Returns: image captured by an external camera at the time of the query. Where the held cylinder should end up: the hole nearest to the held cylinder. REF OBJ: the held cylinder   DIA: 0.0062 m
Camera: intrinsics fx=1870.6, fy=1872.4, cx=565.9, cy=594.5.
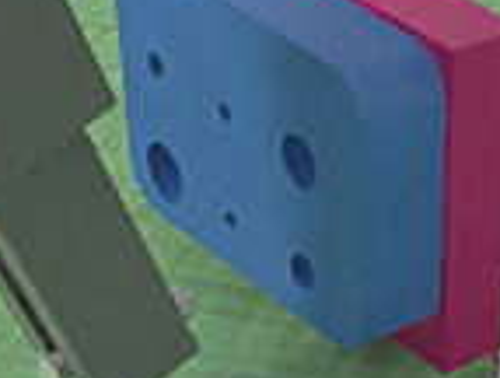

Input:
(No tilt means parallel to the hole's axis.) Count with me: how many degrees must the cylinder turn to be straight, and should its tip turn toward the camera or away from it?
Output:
6.3 degrees, toward the camera.
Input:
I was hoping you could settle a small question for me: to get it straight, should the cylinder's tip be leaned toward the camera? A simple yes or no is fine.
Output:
Yes
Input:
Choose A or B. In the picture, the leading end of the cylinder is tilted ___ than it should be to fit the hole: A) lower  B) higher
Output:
B
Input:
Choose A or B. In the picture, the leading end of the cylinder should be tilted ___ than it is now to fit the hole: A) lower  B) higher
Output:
A
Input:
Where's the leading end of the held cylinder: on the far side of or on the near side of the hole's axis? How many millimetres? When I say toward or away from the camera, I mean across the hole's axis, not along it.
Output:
1.0 mm to the near side
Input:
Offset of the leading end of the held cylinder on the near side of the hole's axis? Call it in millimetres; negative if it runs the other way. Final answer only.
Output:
1.0
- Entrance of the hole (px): (302,272)
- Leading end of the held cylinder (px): (186,303)
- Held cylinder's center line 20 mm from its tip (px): (109,343)
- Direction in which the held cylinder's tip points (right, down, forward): [0.63, -0.48, 0.60]
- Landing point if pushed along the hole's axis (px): (299,259)
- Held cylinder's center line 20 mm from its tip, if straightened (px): (100,336)
